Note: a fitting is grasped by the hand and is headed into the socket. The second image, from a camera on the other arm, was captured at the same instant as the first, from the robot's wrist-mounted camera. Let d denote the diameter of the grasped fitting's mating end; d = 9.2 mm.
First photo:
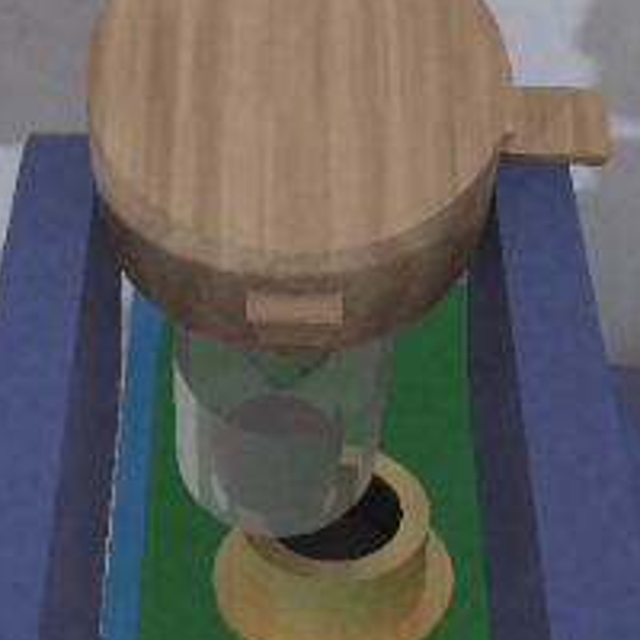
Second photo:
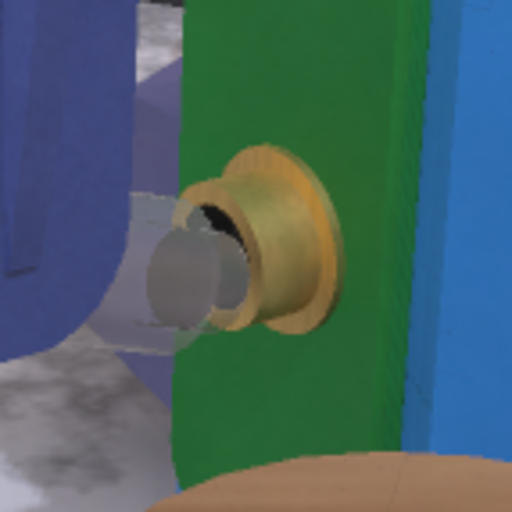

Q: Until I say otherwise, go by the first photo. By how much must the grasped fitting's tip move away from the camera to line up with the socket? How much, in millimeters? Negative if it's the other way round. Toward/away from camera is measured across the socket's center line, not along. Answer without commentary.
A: -0.2

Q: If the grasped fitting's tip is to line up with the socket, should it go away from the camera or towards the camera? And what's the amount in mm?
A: Towards, 0.2 mm

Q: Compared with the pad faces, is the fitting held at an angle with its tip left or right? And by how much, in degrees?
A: Left, 2°

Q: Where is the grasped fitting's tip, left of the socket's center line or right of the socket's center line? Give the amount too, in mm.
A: Left, 4.3 mm

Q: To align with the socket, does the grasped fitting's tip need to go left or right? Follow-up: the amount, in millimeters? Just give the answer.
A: Right, 4.3 mm

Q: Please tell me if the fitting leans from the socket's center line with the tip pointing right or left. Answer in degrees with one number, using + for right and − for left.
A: -2

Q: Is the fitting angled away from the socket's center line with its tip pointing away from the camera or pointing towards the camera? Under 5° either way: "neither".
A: Away

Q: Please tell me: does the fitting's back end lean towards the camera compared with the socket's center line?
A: Yes
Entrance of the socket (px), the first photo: x=333, y=511
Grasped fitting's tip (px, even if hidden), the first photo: x=274, y=479
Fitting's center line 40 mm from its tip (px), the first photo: x=292, y=172
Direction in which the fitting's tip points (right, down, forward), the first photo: [-0.03, 0.53, 0.85]
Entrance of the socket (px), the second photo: x=216, y=256
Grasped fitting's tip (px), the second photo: x=217, y=283
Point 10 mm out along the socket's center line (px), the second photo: x=126, y=281
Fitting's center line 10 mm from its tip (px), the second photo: x=130, y=271
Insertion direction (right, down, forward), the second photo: [0.86, -0.20, 0.47]
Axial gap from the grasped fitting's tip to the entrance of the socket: 3.0 mm
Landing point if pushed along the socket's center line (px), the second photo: x=244, y=275
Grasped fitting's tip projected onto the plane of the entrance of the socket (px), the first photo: x=274, y=509
